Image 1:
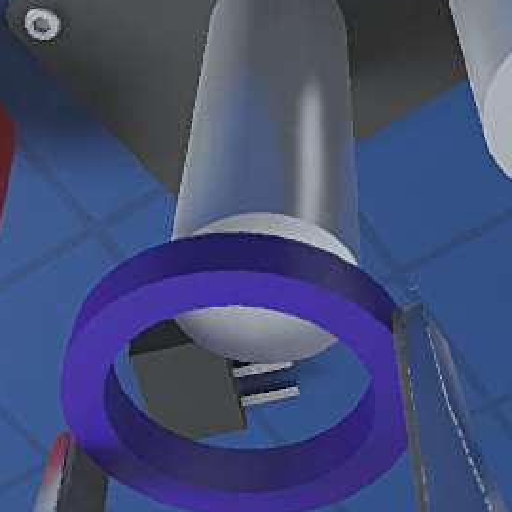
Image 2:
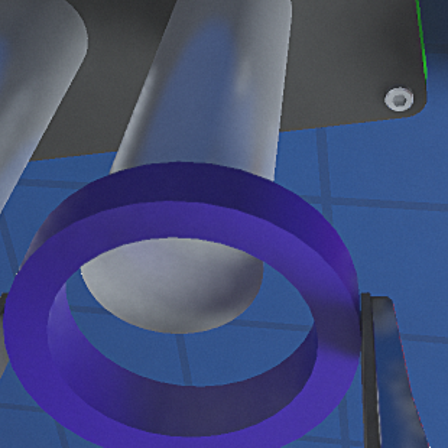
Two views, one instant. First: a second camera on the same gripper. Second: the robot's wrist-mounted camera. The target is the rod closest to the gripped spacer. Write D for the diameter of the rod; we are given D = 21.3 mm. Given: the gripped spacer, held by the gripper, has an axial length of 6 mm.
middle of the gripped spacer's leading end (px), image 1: (242, 363)
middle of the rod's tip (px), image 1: (263, 292)
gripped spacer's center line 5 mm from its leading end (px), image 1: (239, 400)
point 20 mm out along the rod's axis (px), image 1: (255, 442)
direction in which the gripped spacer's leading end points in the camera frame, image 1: [0.03, -0.55, 0.83]
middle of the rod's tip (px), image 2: (171, 267)
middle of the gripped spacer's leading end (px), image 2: (192, 295)
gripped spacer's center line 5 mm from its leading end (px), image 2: (184, 336)
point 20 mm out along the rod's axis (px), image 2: (128, 442)
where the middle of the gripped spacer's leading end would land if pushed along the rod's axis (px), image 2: (202, 249)
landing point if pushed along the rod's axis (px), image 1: (245, 320)
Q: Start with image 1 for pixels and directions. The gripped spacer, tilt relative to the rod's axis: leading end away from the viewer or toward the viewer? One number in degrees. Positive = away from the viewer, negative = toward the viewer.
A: -1
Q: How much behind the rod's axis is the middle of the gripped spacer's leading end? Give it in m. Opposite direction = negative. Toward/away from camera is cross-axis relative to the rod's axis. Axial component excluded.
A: 0.0042
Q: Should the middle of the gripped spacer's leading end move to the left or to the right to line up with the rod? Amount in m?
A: 0.0017 m right
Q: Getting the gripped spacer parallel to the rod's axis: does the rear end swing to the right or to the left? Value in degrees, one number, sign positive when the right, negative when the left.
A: 0
